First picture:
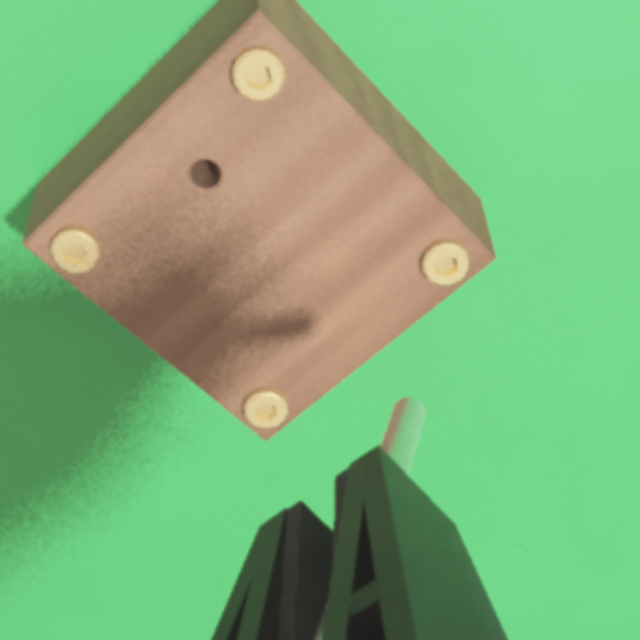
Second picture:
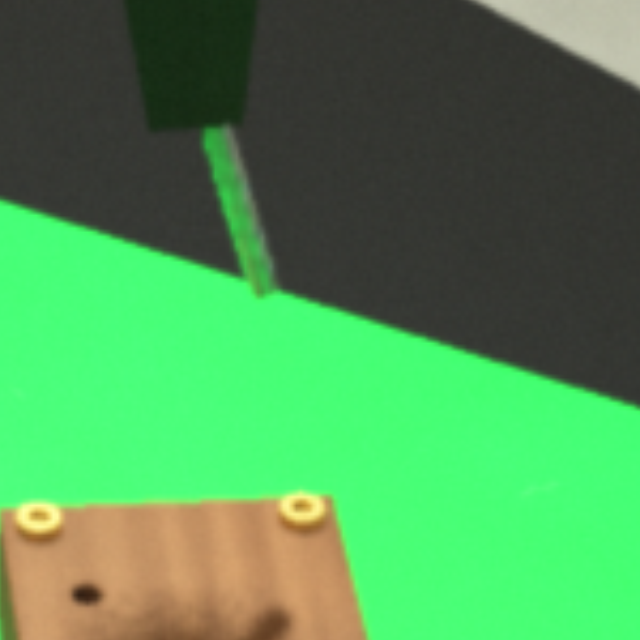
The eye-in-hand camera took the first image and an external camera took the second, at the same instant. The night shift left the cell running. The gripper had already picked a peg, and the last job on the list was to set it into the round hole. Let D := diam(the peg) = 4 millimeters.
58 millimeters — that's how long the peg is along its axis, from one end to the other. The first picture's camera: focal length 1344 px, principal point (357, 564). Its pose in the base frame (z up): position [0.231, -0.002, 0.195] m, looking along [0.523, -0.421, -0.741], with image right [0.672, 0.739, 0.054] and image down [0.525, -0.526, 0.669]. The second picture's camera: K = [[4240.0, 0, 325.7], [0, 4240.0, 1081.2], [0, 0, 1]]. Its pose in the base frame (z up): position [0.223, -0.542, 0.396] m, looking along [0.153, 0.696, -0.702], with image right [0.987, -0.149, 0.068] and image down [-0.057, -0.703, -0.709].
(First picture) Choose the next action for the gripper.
Swing the peg's rear end 12° right and 13° to the far side, pivoting on its tip. Move the peg 25.2 mm left and 10.9 mm to the near side. Then guide it straight in.
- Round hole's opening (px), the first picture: (205, 175)
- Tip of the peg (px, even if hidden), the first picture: (409, 410)
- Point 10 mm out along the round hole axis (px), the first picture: (203, 209)
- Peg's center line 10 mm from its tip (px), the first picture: (399, 443)
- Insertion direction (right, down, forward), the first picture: [-0.05, -0.67, 0.74]
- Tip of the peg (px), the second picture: (265, 291)
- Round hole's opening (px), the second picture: (87, 593)
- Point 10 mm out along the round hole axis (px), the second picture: (89, 537)
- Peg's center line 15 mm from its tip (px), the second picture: (238, 204)
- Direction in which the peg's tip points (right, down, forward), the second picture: [0.23, 0.66, 0.72]
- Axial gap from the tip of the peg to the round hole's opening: 42.5 mm
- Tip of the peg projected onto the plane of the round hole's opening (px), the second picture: (248, 537)
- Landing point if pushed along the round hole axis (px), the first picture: (385, 239)
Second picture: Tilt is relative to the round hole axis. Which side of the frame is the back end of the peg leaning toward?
Left
